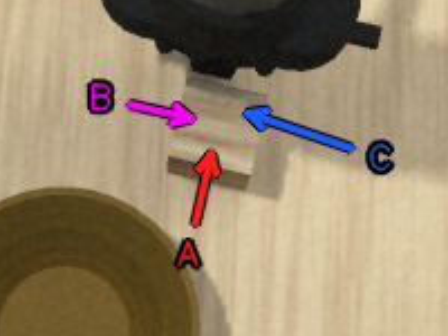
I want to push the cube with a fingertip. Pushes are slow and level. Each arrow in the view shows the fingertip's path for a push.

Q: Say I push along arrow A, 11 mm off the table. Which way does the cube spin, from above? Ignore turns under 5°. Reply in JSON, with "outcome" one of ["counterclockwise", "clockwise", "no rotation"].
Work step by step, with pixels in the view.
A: The push goes from [195, 223] to [211, 154].
In the view, it goes mostly up.
The center of mass is at [216, 134]. Projected to the push's height, it's at [215, 138].
The push's line passes through the center of mass.
Pushing up, through the center of mass, slides it with almost no turn.
Answer: {"outcome": "no rotation"}
